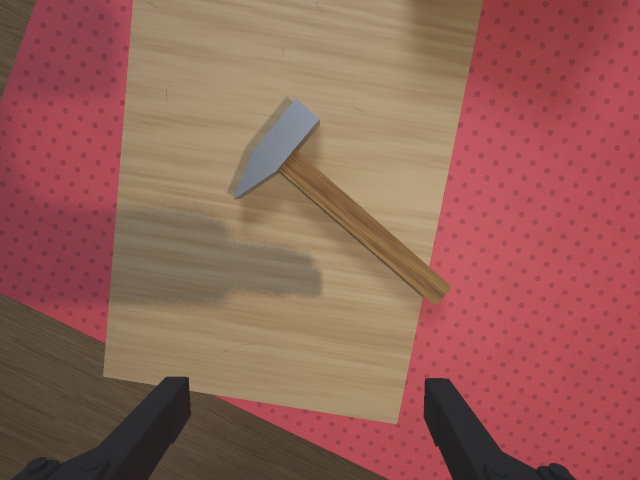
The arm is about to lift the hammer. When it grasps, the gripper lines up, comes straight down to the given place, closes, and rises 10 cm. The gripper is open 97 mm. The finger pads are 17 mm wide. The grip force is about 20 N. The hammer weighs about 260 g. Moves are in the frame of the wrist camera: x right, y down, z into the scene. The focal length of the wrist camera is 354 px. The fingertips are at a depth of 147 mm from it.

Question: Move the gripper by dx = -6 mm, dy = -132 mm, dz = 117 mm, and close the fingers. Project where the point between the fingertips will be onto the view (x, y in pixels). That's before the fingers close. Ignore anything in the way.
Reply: (304, 149)

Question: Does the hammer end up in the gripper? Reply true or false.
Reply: true

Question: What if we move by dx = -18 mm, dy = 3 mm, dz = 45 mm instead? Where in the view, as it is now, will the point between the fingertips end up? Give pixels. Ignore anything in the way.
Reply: (276, 365)

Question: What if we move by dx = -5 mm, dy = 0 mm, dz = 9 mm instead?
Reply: (295, 388)

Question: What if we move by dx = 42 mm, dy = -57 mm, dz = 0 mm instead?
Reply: (407, 260)

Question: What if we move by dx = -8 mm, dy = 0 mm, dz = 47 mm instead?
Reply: (294, 358)

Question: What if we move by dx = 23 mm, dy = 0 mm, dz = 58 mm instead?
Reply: (350, 352)

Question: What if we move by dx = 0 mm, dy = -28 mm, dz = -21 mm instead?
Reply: (303, 344)

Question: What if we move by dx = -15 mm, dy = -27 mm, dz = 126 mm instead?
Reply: (292, 289)

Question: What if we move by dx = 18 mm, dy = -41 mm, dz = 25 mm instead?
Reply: (344, 290)
